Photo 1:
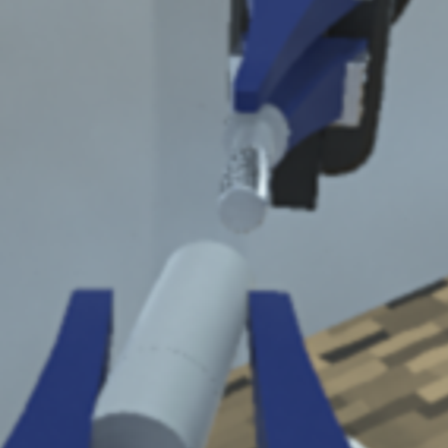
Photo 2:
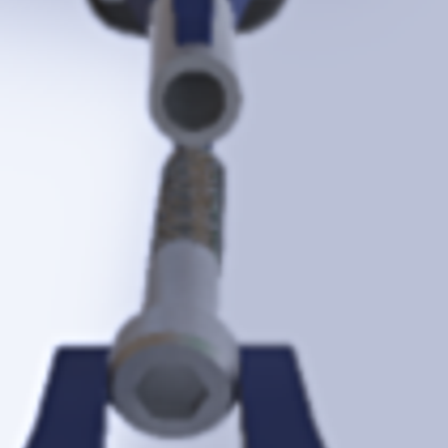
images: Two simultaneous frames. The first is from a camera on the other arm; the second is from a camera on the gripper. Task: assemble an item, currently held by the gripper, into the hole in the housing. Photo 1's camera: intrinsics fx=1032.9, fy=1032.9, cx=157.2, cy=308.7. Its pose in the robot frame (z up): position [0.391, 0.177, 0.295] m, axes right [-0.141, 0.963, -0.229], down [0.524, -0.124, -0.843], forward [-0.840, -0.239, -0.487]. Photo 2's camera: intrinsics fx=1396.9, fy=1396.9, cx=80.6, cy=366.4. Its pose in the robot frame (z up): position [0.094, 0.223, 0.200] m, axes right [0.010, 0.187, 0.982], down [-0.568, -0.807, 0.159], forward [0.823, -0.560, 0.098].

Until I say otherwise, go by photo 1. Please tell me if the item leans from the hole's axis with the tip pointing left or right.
Right
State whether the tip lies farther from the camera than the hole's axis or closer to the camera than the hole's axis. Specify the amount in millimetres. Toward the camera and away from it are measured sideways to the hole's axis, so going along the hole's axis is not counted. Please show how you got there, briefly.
Photo 1: tip at (241, 209), hole at (209, 284)
Photo 2: tip at (193, 173), hole at (194, 101)
Let g be the gap along the axis, d the offset away from photo 1's camera, and s the offset to the right in photo 1
s ≈ 0.2 mm
In photo 1 it looks 12.8 mm out along the axis: 0.49 g - 0.87 d = 12.8
In photo 2 it looks -0.4 mm across the axis (right is positive): -0.96 d - 0.27 s = -0.4
Solving: g = 26.8 mm, d = 0.4 mm
Answer: Farther, 0.4 mm
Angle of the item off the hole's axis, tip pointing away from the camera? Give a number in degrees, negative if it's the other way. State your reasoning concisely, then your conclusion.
Tip at (241, 209)
30 mm back along its center line: (252, 153)
If it were straight, that would be at (268, 145)
The difference has a component of 13.1 px farther from the camera
At about 5.12 px/mm, that's 13.1 / 5.12 = 2.6 mm
Its tail end leans asin(2.6 / 30) = 5° that way, so its tip points closer to the camera
Answer: -5
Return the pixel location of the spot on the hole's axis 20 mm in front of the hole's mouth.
(233, 224)
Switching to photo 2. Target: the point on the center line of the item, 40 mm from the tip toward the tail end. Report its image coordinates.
(174, 367)
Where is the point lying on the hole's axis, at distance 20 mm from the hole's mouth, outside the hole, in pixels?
(196, 154)
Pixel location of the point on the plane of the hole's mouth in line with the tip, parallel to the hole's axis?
(191, 100)
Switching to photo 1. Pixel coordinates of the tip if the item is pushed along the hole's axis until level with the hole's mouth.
(209, 286)
